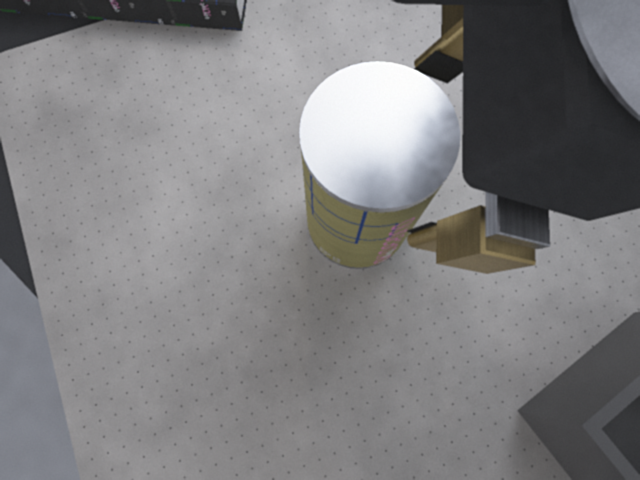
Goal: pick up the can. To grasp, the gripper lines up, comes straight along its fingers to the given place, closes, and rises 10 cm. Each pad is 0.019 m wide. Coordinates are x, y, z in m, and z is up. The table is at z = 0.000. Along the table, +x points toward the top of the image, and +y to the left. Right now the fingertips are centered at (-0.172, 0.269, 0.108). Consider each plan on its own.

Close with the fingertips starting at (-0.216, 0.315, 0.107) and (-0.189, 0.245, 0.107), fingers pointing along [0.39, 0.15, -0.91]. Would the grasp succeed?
No.

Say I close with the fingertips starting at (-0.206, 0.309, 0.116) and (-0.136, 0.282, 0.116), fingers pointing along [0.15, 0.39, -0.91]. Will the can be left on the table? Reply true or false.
false

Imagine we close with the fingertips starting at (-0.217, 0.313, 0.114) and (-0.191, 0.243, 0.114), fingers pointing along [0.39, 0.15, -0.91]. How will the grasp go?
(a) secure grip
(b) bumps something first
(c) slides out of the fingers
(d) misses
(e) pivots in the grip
c

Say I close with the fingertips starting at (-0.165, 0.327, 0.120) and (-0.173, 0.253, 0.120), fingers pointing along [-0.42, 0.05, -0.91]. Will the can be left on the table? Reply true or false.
false
